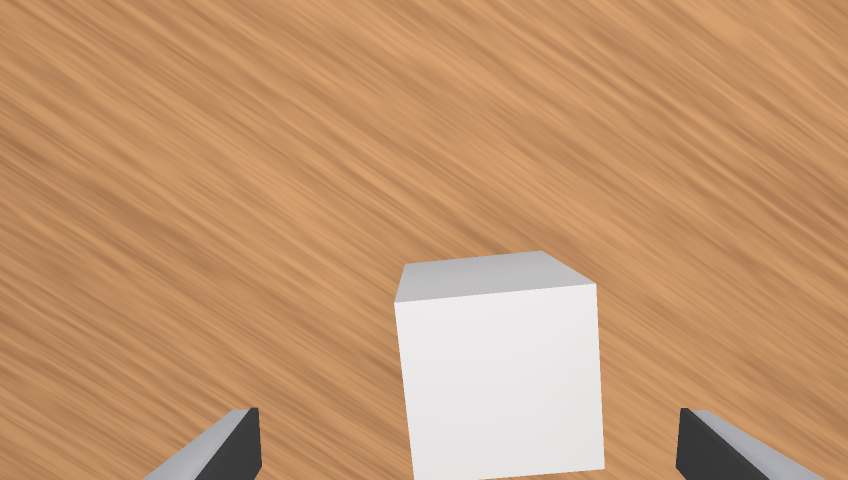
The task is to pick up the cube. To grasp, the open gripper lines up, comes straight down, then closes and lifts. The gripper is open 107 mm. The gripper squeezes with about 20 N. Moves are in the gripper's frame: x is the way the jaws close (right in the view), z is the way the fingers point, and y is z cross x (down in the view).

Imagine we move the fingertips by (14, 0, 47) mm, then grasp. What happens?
It's held firmly, and lifts cleanly.

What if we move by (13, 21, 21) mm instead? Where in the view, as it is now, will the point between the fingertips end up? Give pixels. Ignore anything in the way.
(502, 458)

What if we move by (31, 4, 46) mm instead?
(540, 372)

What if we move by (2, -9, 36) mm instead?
(465, 347)

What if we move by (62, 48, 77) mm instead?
(587, 433)

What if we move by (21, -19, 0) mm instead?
(553, 366)

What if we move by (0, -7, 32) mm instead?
(459, 358)
